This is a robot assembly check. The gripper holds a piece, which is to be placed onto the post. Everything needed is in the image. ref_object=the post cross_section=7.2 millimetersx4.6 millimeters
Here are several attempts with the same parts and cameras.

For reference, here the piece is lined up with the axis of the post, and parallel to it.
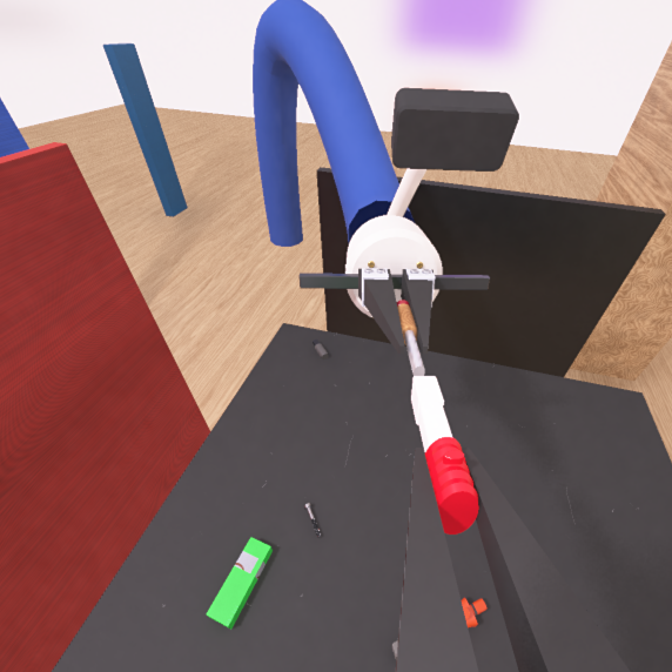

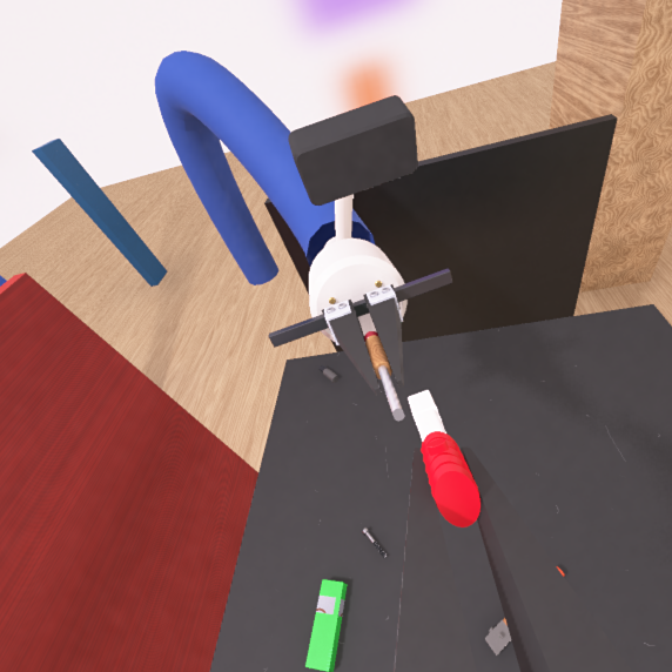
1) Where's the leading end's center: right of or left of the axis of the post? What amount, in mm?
right, 10.8 mm
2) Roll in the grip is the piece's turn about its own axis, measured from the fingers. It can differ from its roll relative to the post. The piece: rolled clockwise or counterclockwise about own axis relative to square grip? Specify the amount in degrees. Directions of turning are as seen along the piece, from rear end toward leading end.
counterclockwise, 22°
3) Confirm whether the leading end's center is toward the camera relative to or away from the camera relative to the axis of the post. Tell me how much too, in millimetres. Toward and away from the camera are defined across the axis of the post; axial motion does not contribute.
toward, 3.6 mm
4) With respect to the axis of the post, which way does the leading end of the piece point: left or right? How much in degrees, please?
right, 3°
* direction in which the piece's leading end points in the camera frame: [-0.03, -0.25, 0.97]

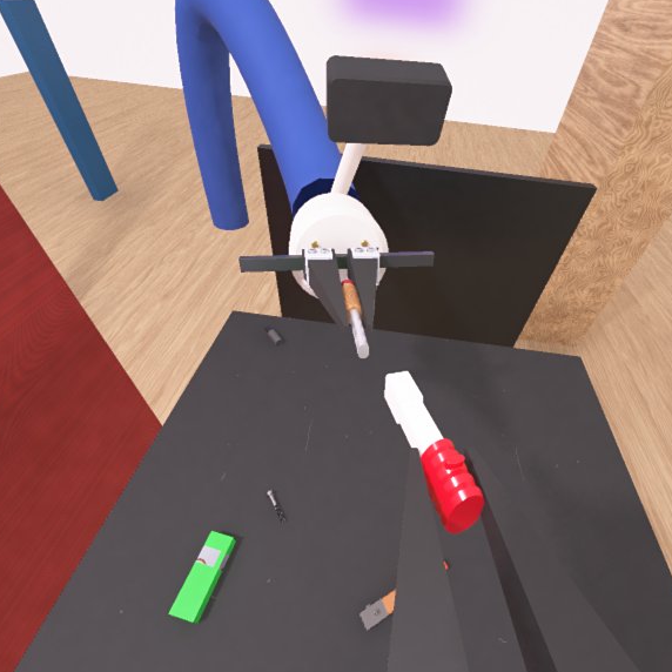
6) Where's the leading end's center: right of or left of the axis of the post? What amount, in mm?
right, 8.9 mm
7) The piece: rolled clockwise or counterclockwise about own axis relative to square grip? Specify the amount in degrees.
clockwise, 1°
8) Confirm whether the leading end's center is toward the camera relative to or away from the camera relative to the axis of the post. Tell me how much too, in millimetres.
away, 6.5 mm
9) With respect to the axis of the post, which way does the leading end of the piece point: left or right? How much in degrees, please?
left, 6°
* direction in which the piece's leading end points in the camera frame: [-0.29, -0.53, 0.79]

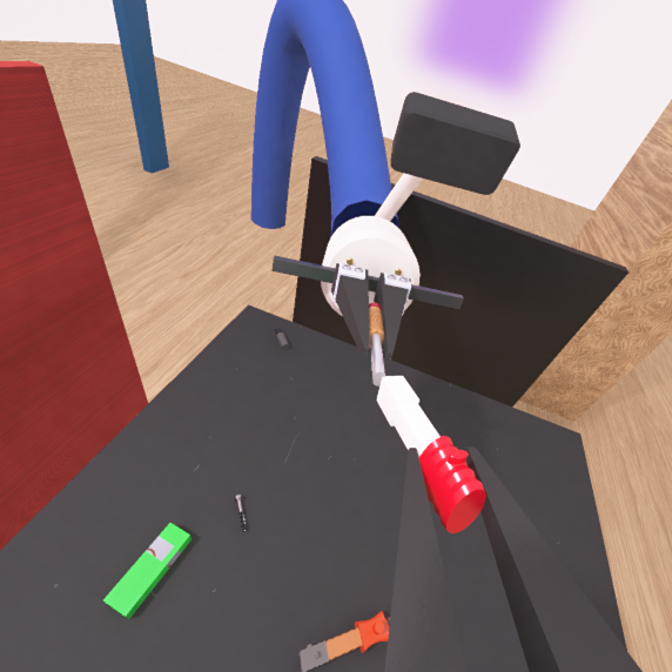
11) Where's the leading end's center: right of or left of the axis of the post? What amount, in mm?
right, 3.9 mm
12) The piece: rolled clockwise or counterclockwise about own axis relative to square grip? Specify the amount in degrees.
clockwise, 10°
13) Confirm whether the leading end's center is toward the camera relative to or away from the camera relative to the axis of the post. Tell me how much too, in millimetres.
toward, 0.9 mm
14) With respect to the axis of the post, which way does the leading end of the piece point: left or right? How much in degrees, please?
left, 17°
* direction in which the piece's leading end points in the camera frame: [-0.34, -0.48, 0.80]

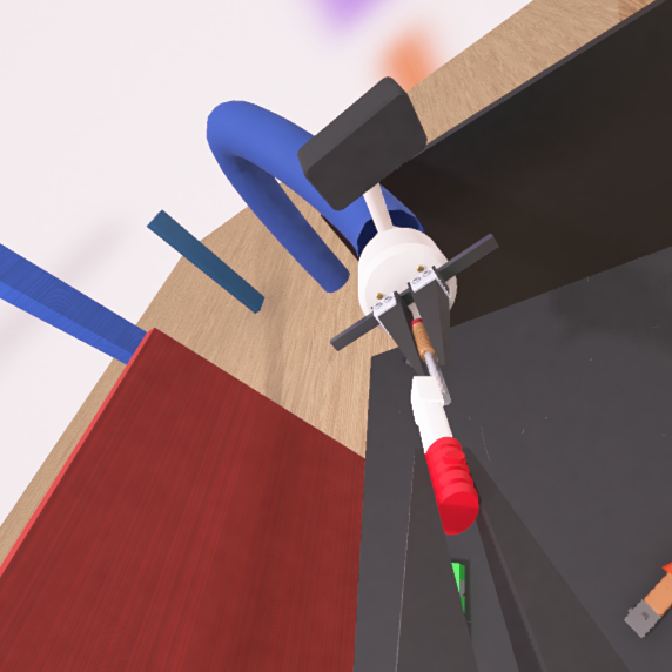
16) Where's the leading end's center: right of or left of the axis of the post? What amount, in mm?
left, 7.0 mm
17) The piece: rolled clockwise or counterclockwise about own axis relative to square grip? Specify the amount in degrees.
clockwise, 1°
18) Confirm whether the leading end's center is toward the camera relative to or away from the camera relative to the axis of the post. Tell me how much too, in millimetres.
toward, 10.5 mm
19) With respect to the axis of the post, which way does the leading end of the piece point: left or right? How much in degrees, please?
0°
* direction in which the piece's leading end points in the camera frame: [-0.04, -0.47, 0.88]

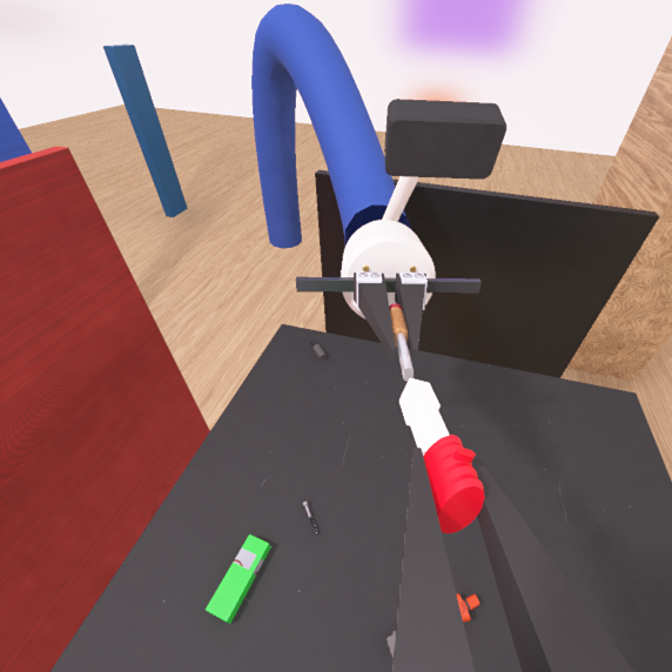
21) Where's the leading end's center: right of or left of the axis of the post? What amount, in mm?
right, 0.8 mm
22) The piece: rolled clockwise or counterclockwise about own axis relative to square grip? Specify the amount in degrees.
clockwise, 19°
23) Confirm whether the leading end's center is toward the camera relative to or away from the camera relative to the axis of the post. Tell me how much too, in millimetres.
toward, 2.8 mm
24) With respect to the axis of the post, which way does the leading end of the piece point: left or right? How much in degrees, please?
left, 5°
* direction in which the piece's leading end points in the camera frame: [-0.12, -0.42, 0.90]

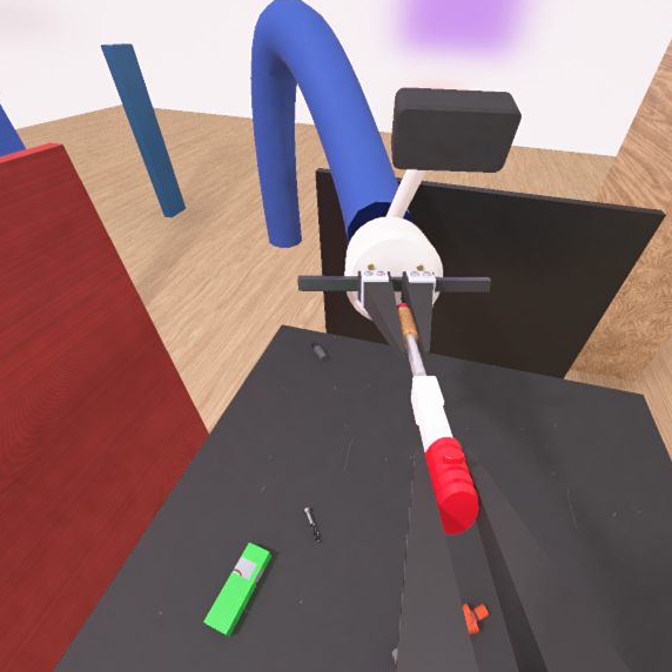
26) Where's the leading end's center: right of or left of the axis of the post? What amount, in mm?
0.0 mm
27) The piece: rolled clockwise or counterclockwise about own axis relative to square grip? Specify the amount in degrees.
0°
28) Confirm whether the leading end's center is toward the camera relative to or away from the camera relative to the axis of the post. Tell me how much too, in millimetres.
toward, 0.1 mm
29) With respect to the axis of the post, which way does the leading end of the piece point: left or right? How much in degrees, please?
0°
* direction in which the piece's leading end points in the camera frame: [-0.04, -0.47, 0.88]

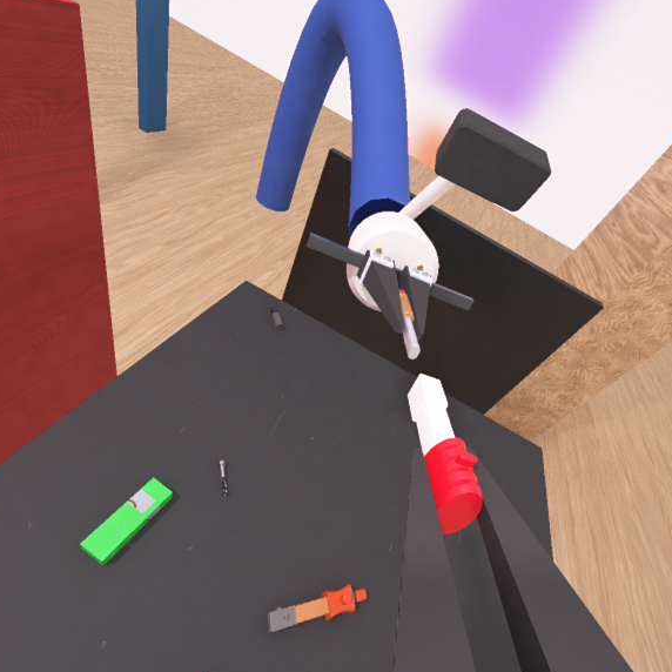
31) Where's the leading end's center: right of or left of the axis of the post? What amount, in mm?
0.0 mm
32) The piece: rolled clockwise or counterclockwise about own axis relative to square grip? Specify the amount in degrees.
clockwise, 22°
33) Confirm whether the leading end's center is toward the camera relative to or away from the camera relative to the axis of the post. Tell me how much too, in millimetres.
away, 0.1 mm
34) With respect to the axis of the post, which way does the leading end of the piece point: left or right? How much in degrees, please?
0°
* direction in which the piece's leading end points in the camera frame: [-0.04, -0.47, 0.88]
